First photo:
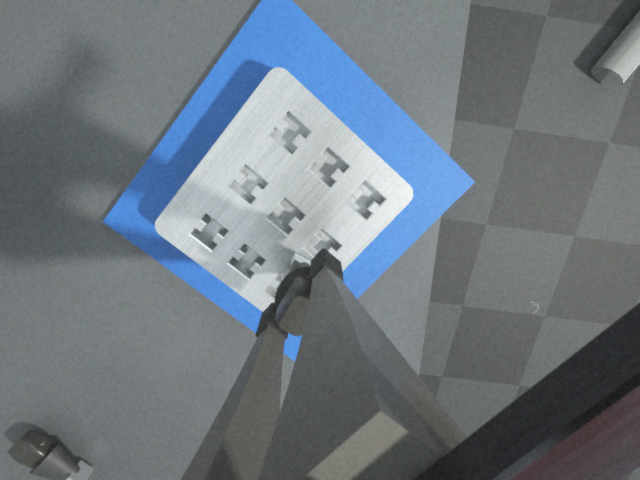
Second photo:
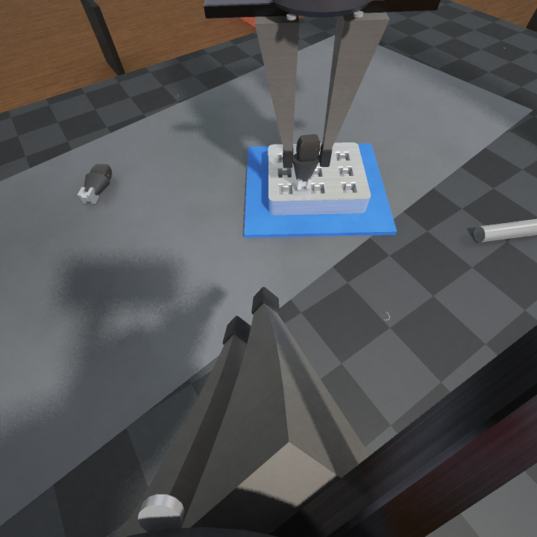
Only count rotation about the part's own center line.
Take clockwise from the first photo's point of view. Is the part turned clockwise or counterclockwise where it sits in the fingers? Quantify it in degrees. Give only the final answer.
Counterclockwise, 11°
